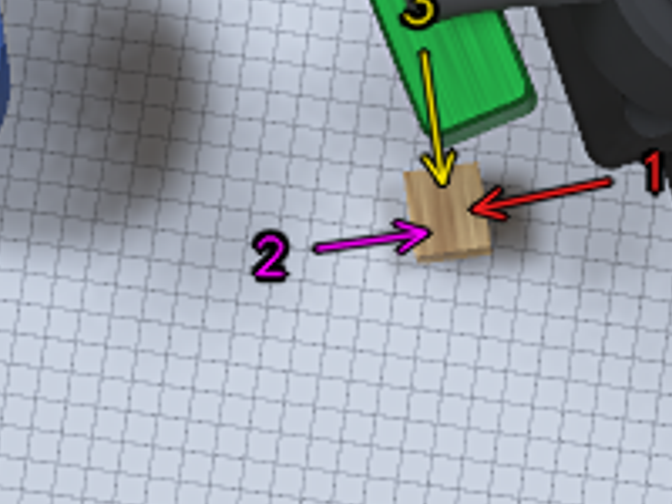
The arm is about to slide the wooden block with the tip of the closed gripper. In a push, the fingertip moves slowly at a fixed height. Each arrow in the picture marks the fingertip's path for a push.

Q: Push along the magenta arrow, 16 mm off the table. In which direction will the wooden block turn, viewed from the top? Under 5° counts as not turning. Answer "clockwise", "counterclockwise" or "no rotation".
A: counterclockwise
